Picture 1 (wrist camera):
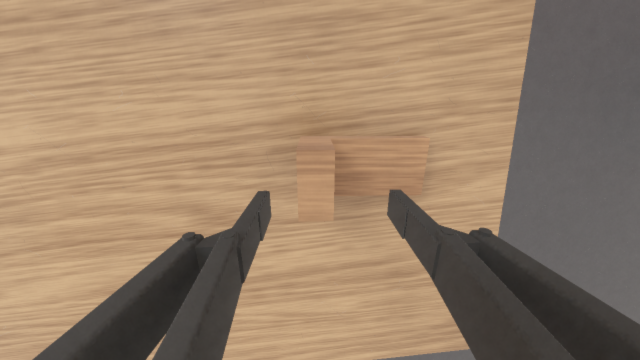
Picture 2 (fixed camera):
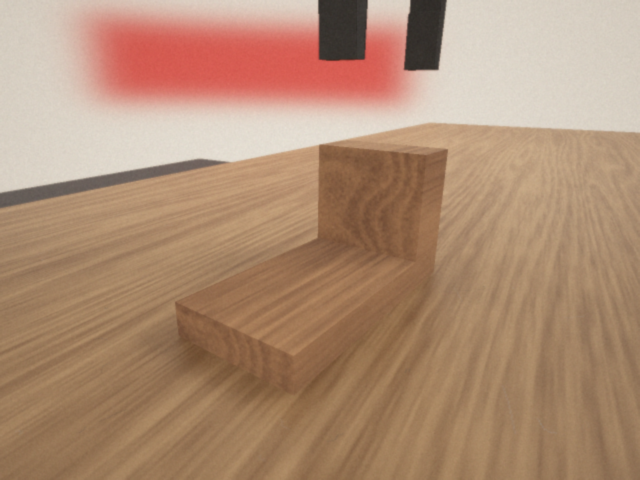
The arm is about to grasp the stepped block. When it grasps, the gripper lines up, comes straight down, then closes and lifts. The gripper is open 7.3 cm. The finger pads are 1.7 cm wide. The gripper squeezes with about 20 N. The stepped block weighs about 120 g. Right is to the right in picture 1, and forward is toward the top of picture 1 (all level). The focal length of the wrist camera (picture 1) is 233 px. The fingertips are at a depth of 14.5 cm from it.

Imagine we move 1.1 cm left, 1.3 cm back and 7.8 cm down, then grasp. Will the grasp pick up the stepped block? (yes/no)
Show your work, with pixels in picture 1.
Open fingertips: (274, 180) and (350, 180)
Their height above the table: 2.7 cm
Way in: clear.
The fingers overlap it by 4.0 cm from their tips.
Width at the pads: 2.7 cm
Once gripped, the pads press on it head-on.
Weight: about 120 g
Center of mass: (343, 170), 2.9 cm horizontally from the middle of where it's gripped
The pads can hold that.
Answer: yes

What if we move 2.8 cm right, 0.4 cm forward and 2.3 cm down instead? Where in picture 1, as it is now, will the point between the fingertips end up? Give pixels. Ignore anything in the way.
(366, 183)

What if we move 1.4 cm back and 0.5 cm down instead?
(328, 219)

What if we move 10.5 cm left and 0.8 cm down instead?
(165, 200)

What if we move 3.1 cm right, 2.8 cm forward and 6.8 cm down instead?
(361, 139)

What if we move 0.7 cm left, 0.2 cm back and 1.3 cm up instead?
(318, 216)

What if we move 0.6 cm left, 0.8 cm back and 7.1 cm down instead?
(318, 178)

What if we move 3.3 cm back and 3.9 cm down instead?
(325, 219)

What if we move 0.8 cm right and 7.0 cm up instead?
(367, 290)
